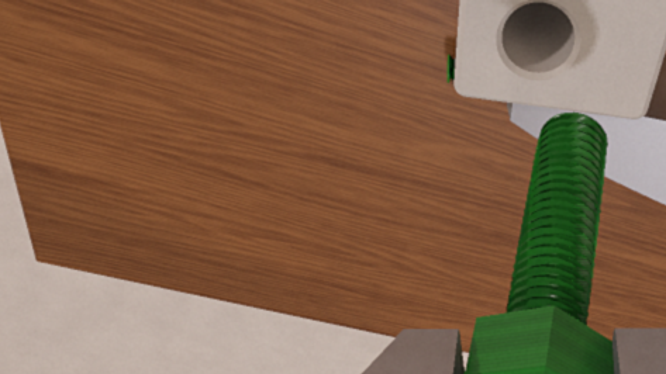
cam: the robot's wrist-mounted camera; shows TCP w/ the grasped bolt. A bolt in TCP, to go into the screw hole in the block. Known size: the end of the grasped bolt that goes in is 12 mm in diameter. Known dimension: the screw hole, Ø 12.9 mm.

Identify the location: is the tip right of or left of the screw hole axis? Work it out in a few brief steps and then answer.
Tip at (573, 139), screw hole at (538, 41)
Gap along the axis ≈ 17.9 mm
Pushed straight in, it lands at (570, 80)
Its miss has a component of 30.7 px right
Scale that way ≈ 5.58 px/mm
Offset = 30.7 / 5.58 = 5.5 mm
=> Right

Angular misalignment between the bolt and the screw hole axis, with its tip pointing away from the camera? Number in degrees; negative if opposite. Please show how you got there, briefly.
If it were straight, the bolt would be seen about 36° from end-on
It's seen about 39° from end-on
Its rear end leans 39 - 36 = 3° away from the camera, so its tip points toward the camera
=> -3

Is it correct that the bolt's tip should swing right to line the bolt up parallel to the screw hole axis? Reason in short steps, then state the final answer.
Tip at (573, 139)
30 mm back along its center line: (553, 273)
If it were straight, that would be at (579, 266)
The difference has a component of 26.6 px left
At about 6.86 px/mm, that's 26.6 / 6.86 = 3.9 mm
Its rear end leans asin(3.9 / 30) = 7° that way, so its tip points right
=> No

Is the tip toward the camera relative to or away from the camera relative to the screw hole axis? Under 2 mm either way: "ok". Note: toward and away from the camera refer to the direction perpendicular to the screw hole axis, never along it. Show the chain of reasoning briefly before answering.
Tip at (573, 139), screw hole at (538, 41)
Gap along the axis ≈ 17.9 mm
Pushed straight in, it lands at (570, 80)
Its miss has a component of 39.9 px away from the camera
Scale that way ≈ 5.24 px/mm
Offset = 39.9 / 5.24 = 7.6 mm
=> Away

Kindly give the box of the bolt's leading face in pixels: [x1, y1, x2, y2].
[539, 111, 607, 166]

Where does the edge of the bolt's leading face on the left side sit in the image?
(539, 138)

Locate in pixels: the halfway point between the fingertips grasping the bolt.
(536, 360)

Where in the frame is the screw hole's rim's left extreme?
(501, 43)

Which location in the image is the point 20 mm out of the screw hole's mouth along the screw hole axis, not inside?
(538, 108)

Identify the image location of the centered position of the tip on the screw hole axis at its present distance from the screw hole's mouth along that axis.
(538, 100)
